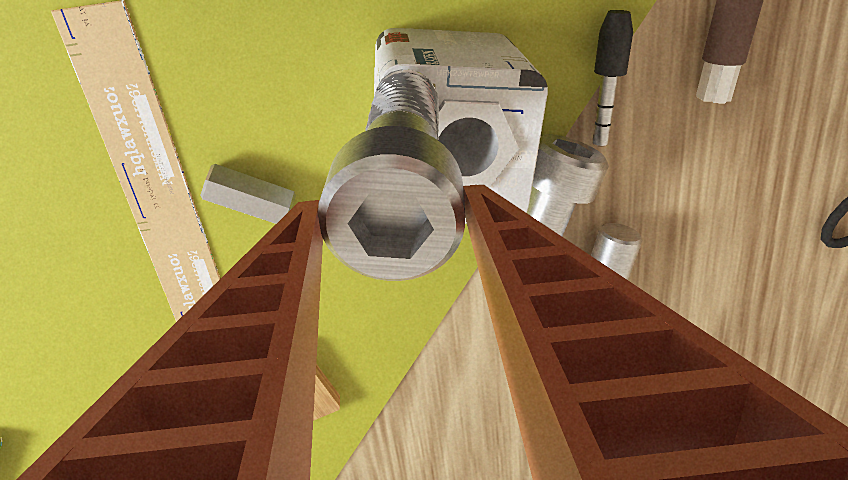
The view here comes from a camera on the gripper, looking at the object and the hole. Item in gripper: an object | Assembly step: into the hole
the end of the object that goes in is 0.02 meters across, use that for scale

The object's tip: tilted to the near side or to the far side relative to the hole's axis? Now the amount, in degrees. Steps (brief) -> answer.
Tip at (406, 99)
50 mm back along its center line: (397, 174)
If it were straight, that would be at (419, 164)
The difference has a component of 3.6 px to the far side
At about 3.89 px/mm, that's 3.6 / 3.89 = 0.9 mm
Its back end leans asin(0.9 / 50) = 1° that way, so its tip points to the near side
=> 1 degree to the near side

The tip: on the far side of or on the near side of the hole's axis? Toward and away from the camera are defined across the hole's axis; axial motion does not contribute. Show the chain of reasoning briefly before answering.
Tip at (406, 99), hole at (467, 147)
Gap along the axis ≈ 1.2 mm
Pushed straight in, it lands at (406, 98)
Its miss has a component of 65.6 px to the near side
Scale that way ≈ 3.03 px/mm
Offset = 65.6 / 3.03 = 21.7 mm
=> Near side

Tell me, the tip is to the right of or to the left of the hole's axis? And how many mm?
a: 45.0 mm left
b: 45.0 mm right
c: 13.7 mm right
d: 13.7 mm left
d

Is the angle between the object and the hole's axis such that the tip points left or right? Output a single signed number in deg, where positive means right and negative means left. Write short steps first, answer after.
Tip at (406, 99)
50 mm back along its center line: (397, 174)
If it were straight, that would be at (419, 164)
The difference has a component of 24.9 px left
At about 4.21 px/mm, that's 24.9 / 4.21 = 5.9 mm
Its back end leans asin(5.9 / 50) = 7° that way, so its tip points right
=> 7

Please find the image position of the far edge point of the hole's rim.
(475, 174)

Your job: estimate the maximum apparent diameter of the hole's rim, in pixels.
63

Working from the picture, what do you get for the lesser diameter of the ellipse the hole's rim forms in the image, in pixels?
58

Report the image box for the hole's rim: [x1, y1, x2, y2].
[436, 117, 498, 176]

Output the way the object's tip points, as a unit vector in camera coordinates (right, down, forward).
[0.02, -0.54, 0.84]

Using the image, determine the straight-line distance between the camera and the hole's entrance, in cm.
20.7 cm

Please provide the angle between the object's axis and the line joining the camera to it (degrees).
21
